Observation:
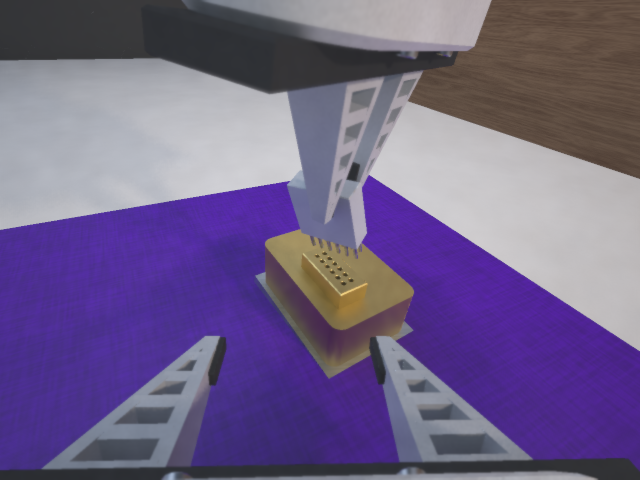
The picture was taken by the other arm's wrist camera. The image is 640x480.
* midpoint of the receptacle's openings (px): (333, 267)
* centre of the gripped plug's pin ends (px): (336, 247)
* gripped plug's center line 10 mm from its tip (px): (332, 228)
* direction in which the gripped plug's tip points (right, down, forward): [0.17, 0.66, 0.73]
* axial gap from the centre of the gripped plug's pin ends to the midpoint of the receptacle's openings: 9.8 mm
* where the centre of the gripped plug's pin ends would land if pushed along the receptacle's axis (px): (333, 267)
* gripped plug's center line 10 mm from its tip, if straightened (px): (339, 225)
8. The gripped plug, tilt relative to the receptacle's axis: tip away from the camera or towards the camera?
away
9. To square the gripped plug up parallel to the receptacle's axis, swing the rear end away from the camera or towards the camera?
away
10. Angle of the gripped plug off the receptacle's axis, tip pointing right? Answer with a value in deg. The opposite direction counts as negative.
+13
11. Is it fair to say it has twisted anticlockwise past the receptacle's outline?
Yes
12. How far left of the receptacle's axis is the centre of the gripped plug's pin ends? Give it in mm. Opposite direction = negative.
0.0
